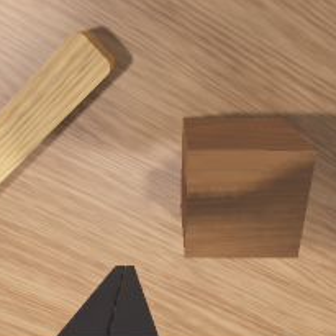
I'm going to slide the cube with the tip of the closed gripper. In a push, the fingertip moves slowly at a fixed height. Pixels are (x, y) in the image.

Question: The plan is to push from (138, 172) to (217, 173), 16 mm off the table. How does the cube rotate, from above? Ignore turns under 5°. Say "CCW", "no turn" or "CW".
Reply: no turn
